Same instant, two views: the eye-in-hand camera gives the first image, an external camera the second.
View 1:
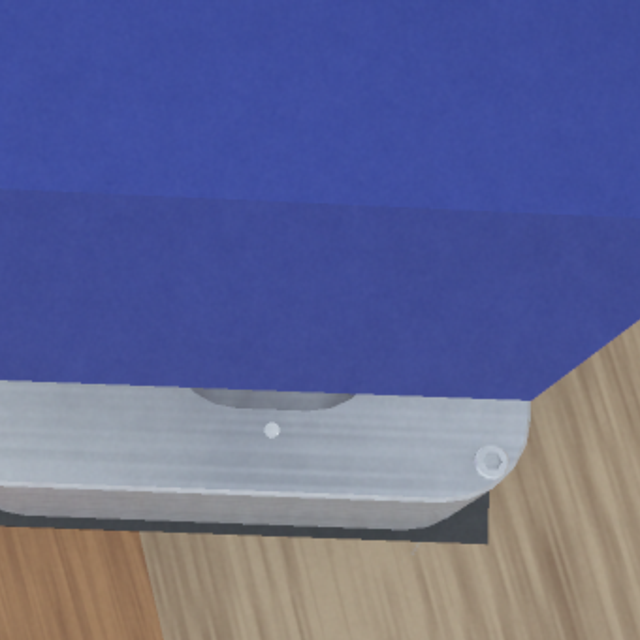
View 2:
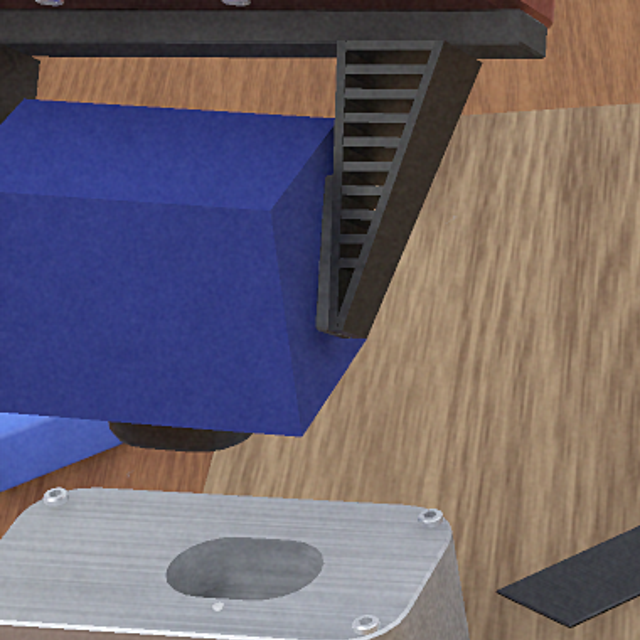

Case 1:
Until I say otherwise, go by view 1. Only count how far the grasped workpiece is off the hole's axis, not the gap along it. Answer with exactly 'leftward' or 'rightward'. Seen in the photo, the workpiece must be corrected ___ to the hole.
rightward
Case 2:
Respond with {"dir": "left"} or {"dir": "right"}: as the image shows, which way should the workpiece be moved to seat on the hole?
{"dir": "right"}
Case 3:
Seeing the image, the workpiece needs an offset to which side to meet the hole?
The right
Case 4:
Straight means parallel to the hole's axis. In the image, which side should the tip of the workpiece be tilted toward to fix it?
Right
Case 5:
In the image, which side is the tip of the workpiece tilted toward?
Left
